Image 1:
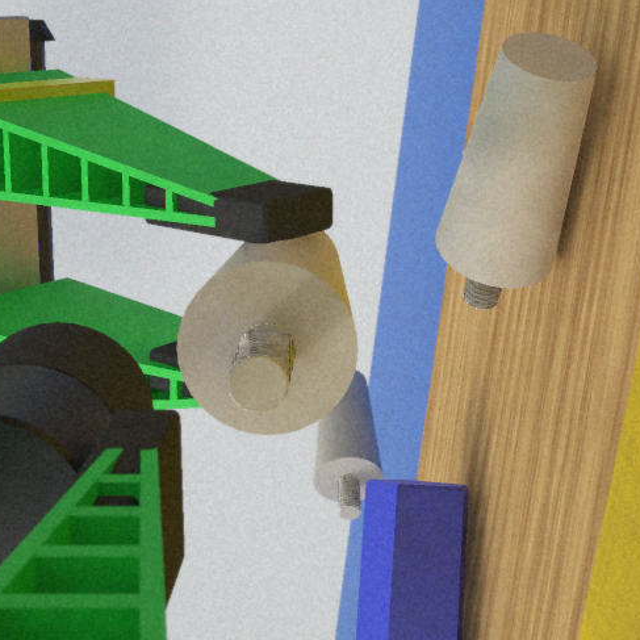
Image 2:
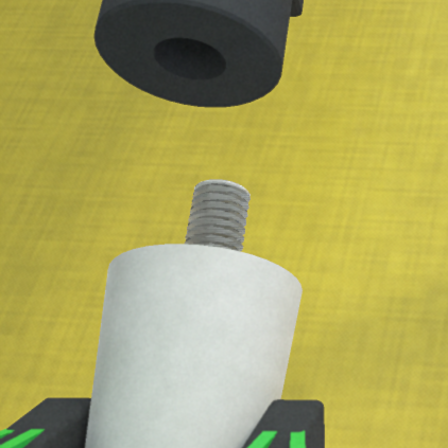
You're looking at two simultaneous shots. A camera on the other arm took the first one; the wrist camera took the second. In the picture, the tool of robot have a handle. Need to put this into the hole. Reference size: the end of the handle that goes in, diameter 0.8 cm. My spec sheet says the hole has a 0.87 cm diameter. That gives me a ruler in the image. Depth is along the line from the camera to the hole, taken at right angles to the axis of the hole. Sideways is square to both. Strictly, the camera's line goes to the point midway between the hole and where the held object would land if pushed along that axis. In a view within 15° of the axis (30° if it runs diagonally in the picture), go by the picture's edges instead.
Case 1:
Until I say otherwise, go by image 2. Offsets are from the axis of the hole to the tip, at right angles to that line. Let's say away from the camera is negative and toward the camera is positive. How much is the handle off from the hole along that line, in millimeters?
-22 mm
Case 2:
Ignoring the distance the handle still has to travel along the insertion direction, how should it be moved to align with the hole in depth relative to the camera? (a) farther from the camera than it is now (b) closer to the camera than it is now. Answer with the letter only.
b
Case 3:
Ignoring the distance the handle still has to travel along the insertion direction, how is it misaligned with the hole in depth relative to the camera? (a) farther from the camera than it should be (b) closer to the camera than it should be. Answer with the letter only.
a
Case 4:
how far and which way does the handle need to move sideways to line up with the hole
7 mm left
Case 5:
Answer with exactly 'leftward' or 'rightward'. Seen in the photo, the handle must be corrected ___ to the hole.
leftward
